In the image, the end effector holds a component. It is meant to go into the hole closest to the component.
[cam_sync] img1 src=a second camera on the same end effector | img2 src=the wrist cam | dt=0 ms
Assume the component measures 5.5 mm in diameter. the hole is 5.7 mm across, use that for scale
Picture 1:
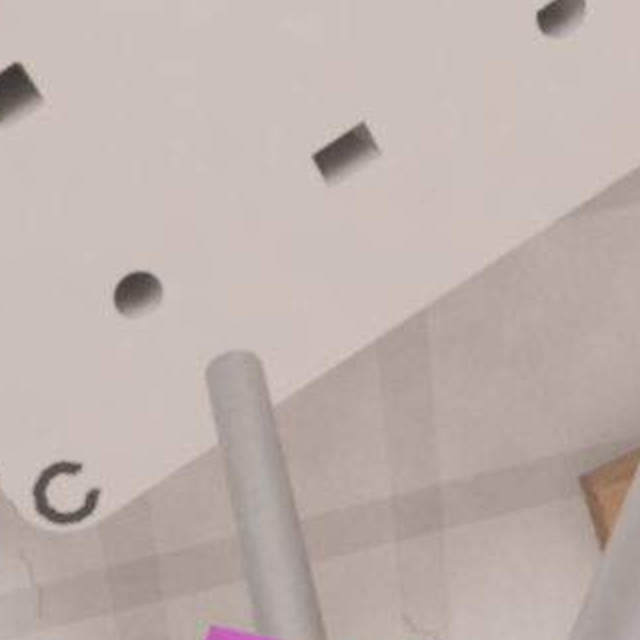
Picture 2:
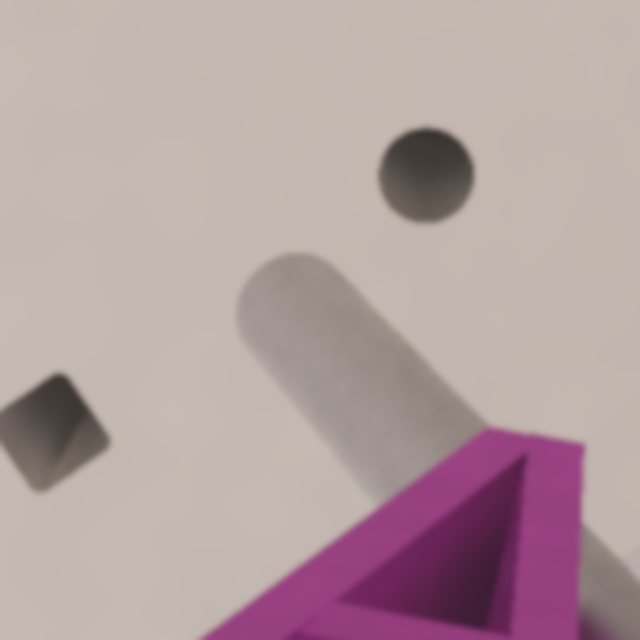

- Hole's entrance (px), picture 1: [138, 295]
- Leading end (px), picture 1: [233, 370]
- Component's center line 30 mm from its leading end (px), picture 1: [286, 610]
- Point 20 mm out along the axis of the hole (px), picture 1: [183, 359]
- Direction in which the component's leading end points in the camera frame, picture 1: [-0.09, -0.75, 0.66]
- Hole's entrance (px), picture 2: [426, 175]
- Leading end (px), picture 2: [291, 308]
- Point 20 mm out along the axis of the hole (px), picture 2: [412, 245]
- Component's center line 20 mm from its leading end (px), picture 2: [418, 450]
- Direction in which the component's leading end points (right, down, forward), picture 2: [-0.38, -0.09, 0.92]
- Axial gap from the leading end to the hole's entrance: 36 mm
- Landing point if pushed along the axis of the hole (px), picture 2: [340, 169]
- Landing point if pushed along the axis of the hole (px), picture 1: [144, 251]

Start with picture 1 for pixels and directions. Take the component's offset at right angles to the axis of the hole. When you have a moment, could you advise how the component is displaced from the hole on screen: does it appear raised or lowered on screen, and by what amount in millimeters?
Raised, 5 mm

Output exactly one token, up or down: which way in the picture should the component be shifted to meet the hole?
down

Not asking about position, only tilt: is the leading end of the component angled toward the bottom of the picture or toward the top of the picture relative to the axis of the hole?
Up

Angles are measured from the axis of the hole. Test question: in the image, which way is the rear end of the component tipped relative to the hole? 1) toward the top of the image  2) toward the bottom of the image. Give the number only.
2

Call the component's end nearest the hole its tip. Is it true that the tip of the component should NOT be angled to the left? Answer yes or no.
no

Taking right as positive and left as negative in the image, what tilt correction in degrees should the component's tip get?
-6°

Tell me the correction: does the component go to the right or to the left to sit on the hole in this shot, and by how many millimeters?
To the left, 1 millimeter

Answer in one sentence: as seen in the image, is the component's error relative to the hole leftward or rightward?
Its error is rightward.
